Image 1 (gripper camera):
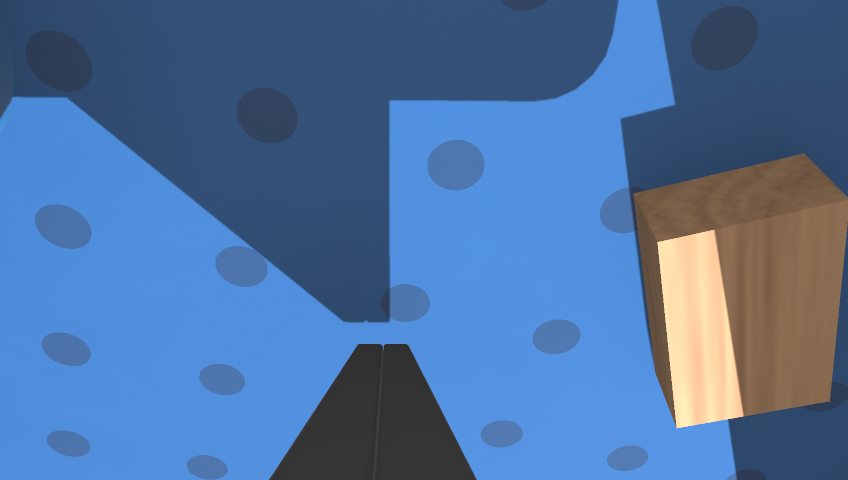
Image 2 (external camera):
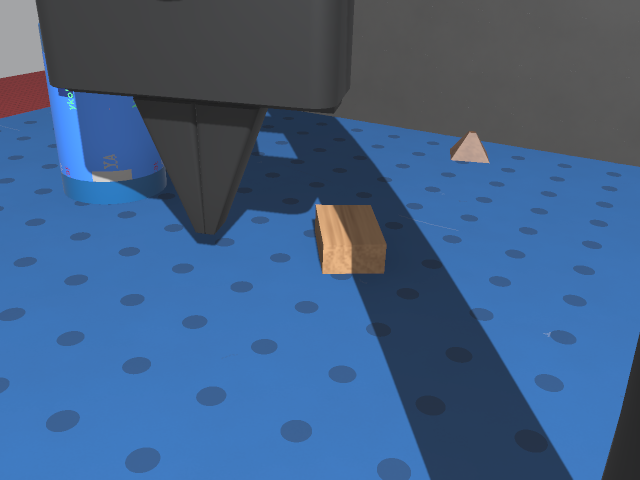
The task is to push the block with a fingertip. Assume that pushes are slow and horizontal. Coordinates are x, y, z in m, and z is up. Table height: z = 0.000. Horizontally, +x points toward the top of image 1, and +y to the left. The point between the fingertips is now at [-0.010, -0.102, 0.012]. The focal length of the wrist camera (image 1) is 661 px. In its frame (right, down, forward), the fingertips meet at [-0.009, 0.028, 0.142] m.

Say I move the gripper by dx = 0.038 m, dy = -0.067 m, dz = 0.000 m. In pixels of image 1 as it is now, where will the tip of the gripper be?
[744, 223]

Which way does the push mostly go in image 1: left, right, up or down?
right

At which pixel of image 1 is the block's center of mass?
[735, 301]

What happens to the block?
It slides, and turns clockwise by about 40° (seen from above).

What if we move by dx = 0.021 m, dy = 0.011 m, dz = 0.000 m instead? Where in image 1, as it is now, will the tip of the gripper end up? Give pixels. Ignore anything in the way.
[324, 294]

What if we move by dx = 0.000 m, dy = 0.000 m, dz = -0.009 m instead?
[386, 340]
